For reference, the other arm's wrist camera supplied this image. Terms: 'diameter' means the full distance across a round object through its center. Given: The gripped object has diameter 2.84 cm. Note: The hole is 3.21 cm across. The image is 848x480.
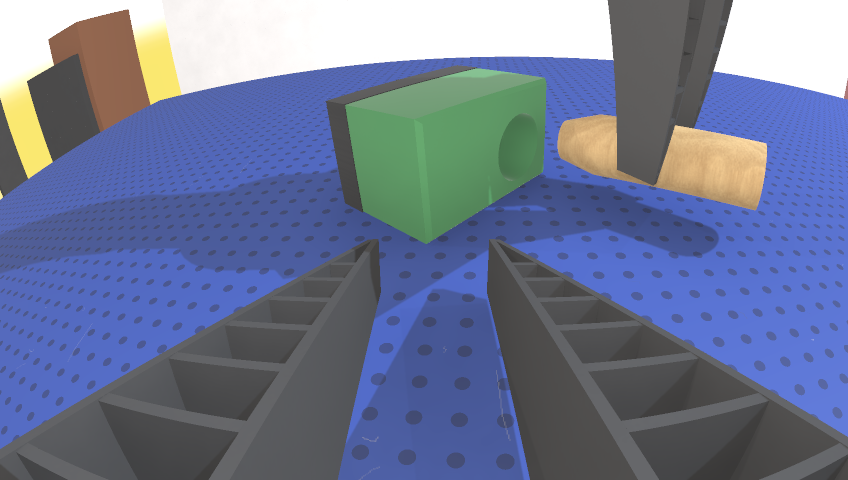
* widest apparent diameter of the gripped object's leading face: 39 px
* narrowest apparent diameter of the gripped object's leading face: 14 px

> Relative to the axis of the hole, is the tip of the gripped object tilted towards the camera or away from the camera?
towards

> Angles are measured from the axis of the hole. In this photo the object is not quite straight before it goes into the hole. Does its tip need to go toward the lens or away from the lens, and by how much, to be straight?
Away from the lens, 4°
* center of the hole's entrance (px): (519, 147)
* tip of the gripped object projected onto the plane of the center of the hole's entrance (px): (543, 134)
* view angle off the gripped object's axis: 69°
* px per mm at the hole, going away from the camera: 1.1
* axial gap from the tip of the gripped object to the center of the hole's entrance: 12.4 mm
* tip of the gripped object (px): (565, 139)

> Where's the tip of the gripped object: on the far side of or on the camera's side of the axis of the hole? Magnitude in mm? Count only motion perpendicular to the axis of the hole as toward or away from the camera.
far side, 19.3 mm

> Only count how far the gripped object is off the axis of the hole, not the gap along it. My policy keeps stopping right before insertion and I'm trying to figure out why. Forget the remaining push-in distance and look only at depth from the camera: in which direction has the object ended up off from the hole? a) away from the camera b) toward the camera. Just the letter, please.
a

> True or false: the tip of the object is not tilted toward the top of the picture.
True
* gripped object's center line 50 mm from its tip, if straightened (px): (663, 169)
